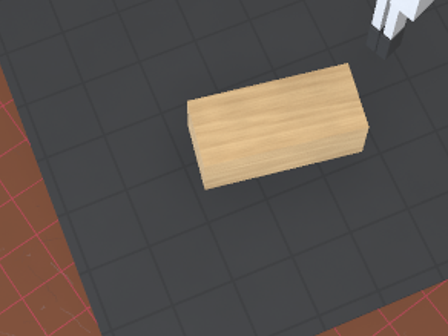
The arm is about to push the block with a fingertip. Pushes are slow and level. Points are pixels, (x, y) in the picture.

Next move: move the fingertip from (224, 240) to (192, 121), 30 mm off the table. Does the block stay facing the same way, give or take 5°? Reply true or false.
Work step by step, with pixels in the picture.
In the picture, it goes mostly up.
The center of mass is at (276, 126). Projected to the push's height, it's at (276, 119).
The push's line passes left of the center of mass.
Pushing up, left of the center of mass, turns it clockwise.
Answer: false
